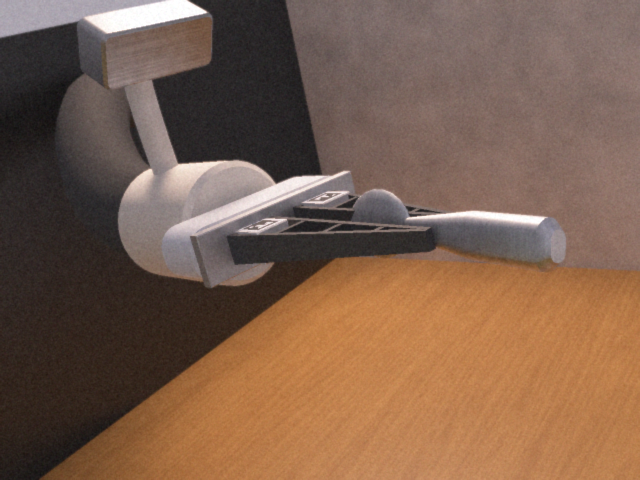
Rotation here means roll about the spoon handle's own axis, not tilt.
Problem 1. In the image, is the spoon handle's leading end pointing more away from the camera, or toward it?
Toward
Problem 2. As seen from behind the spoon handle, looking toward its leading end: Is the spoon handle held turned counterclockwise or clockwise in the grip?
Counterclockwise
